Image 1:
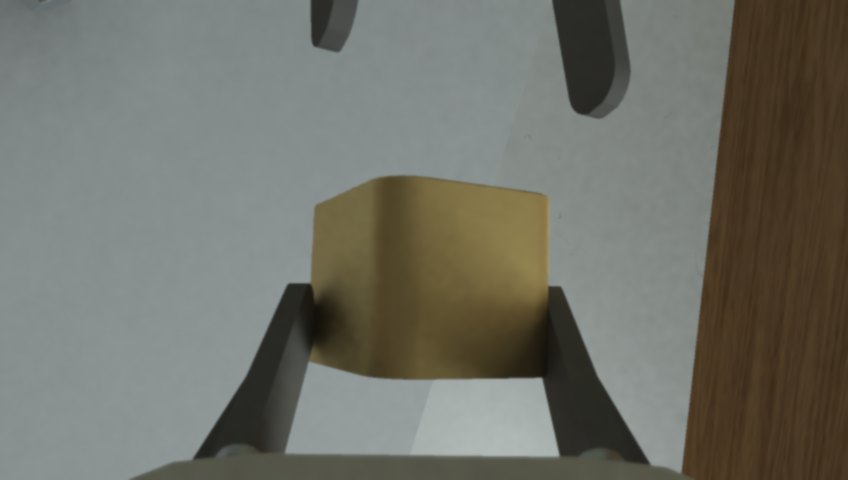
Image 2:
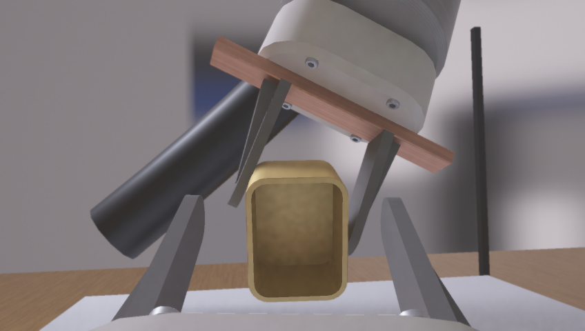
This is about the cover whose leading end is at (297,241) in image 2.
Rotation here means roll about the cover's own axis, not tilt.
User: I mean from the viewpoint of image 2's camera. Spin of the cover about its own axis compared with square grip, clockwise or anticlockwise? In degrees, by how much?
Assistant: anticlockwise, 27 deg
